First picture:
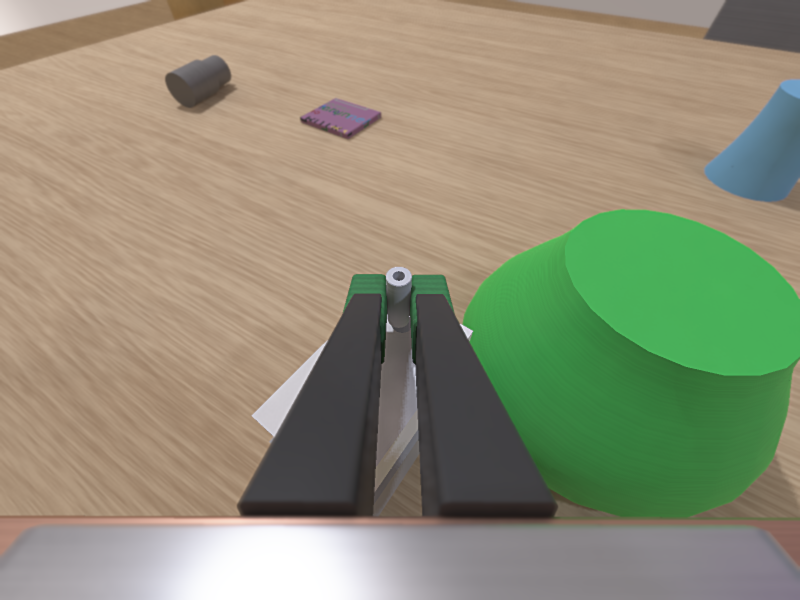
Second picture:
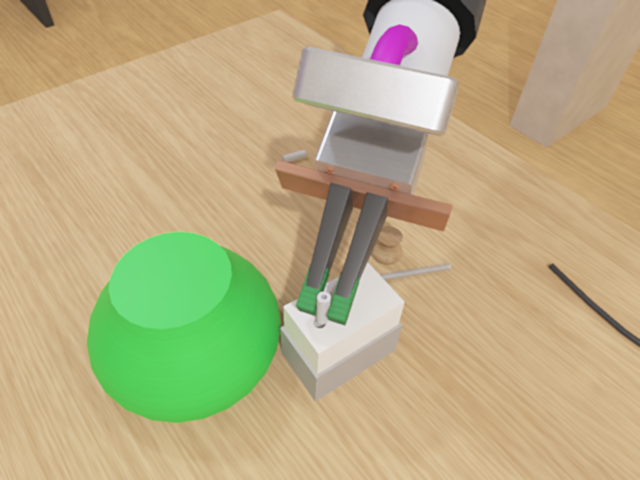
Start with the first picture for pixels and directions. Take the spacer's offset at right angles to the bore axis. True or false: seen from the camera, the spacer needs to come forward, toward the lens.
False

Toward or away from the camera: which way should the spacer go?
Away from the camera

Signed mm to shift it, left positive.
-1.1 mm
